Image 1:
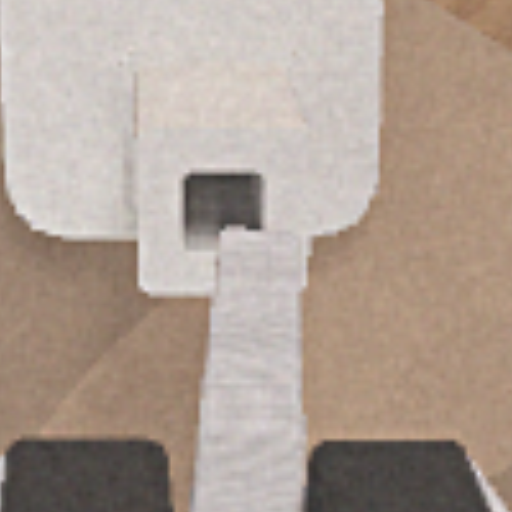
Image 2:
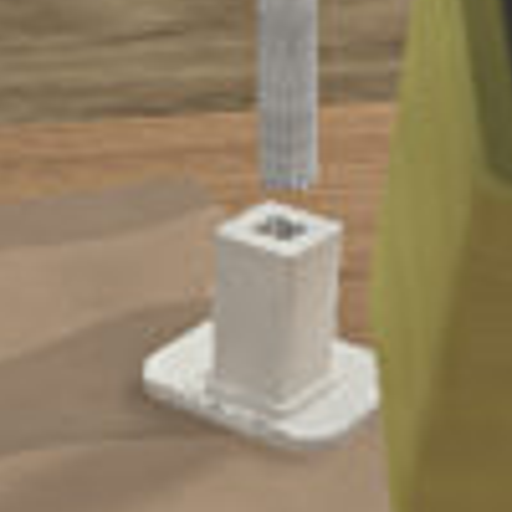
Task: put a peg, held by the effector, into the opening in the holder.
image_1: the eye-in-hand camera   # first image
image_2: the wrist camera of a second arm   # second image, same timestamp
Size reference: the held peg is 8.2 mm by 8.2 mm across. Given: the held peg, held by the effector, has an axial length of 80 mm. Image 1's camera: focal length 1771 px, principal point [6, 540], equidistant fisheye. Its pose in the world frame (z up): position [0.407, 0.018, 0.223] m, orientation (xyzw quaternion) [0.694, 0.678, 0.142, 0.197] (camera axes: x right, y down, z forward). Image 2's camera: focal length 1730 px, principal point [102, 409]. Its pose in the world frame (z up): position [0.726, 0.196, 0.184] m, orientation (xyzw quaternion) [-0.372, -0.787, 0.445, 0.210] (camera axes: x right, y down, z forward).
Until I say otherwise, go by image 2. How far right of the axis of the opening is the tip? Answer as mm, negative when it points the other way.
1.3
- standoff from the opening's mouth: 11.0 mm
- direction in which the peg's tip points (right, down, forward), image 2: [0.06, 0.88, 0.47]
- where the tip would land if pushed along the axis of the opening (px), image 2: [285, 236]
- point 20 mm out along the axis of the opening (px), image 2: [284, 132]
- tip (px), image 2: [288, 184]
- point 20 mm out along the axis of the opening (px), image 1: [232, 272]
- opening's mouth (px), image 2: [279, 228]
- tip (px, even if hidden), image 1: [257, 266]
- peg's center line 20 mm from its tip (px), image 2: [287, 83]

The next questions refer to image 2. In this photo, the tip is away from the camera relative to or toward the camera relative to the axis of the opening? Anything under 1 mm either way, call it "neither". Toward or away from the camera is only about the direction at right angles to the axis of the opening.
toward
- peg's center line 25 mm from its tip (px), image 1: [254, 356]
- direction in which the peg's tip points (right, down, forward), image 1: [0.14, -0.46, 0.87]
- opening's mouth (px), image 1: [223, 212]
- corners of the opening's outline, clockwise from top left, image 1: [181, 172], [265, 172], [264, 251], [182, 251]

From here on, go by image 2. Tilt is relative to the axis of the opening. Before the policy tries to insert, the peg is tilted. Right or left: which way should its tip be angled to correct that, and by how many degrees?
Left, 3 degrees

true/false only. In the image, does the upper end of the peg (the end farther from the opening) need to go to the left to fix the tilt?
false
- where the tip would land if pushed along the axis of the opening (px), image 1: [251, 233]

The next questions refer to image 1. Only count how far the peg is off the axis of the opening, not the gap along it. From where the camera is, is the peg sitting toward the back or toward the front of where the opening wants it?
back

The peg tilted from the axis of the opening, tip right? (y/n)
yes

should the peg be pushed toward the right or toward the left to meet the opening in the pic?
toward the left
